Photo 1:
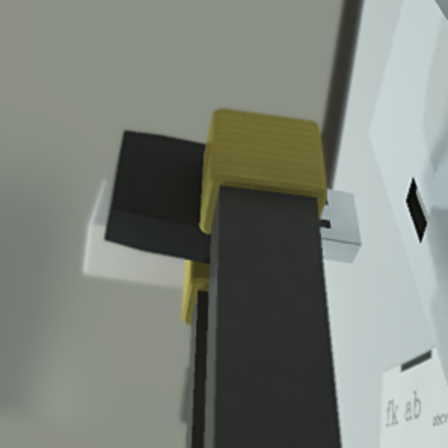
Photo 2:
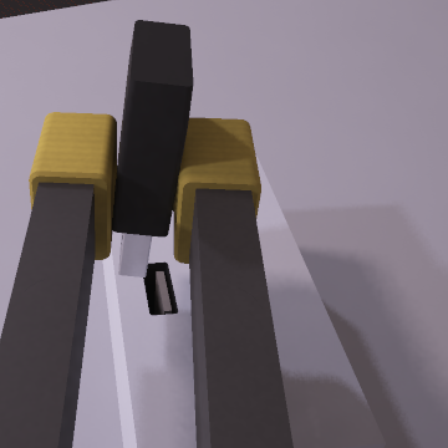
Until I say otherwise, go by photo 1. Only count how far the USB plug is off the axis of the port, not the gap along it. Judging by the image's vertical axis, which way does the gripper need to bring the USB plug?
Up

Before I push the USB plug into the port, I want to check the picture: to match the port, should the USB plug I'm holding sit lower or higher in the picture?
higher

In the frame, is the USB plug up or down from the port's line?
It's down from the line in the frame.

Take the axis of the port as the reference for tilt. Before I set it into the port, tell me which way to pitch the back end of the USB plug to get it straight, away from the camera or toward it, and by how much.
Away from the camera by 4°

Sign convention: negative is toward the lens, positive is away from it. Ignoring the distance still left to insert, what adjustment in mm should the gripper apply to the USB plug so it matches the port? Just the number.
-3

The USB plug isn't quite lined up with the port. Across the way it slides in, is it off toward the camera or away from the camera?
away

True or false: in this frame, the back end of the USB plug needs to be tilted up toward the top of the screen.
False

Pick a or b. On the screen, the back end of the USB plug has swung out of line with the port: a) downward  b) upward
b

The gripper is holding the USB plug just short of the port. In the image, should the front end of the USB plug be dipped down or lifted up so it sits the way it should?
up
